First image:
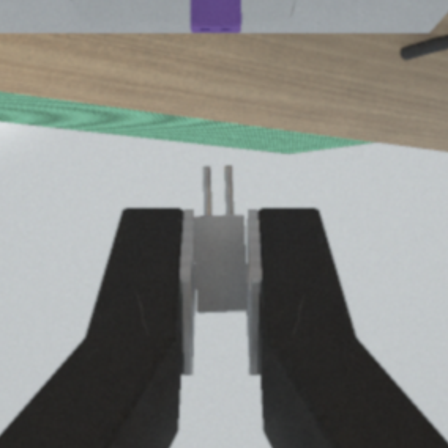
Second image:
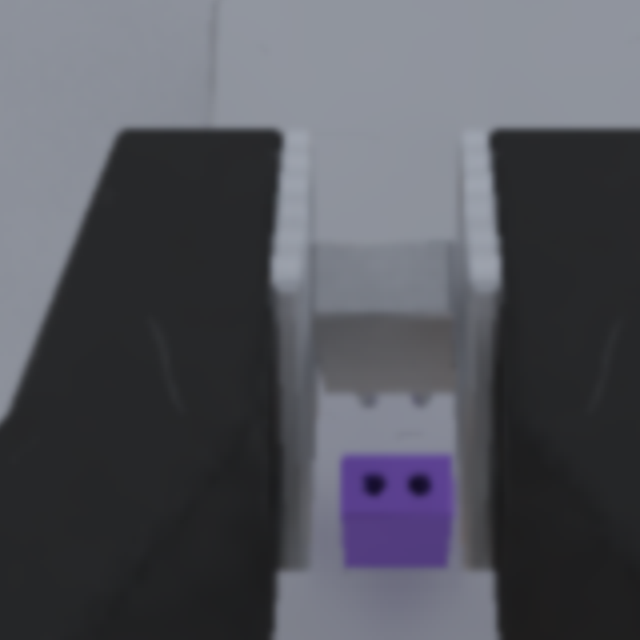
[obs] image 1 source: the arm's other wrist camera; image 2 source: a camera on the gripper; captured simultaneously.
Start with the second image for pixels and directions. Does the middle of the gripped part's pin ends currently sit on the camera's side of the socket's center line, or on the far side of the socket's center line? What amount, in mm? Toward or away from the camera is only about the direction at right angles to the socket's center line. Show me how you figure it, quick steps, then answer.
The second image: tip at (394, 397), socket at (396, 484)
The first image: tip at (217, 166), socket at (215, 29)
Let g be the gap along the axis, d the offset away from the second image's camera, and s the offset to the right in the second image
s ≈ -0.3 mm
In the second image it looks 5.7 mm out along the axis: 0.28 g + 0.96 d = 5.7
In the first image it looks 22.1 mm out along the axis: 0.96 g + 0.26 d = 22.1
Solving: g = 23.2 mm, d = -0.8 mm
Answer: Camera's side, 0.8 mm
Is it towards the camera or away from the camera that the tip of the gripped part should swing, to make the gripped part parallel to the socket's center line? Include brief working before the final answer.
If it were straight, the gripped part would be seen about 18° from end-on
It's seen about 17° from end-on
Its tail end leans 18 - 17 = 1° towards the camera, so its tip points away from the camera
Answer: Towards
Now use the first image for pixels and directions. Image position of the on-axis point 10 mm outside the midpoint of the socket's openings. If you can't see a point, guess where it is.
(215, 88)
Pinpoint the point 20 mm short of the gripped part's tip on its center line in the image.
(221, 291)
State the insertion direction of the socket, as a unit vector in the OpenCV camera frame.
[0.00, -0.99, 0.17]
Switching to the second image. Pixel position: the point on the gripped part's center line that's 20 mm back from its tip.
(383, 297)
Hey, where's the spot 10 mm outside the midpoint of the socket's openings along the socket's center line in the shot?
(397, 445)
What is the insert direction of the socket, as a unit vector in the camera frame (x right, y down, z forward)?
[0.00, 0.33, 0.94]
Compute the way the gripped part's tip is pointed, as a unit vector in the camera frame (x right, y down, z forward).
[0.04, 0.30, 0.95]
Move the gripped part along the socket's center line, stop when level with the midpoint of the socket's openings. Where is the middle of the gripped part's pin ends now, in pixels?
(393, 493)
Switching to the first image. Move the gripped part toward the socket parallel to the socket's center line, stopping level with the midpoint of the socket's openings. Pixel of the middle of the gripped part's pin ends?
(217, 28)
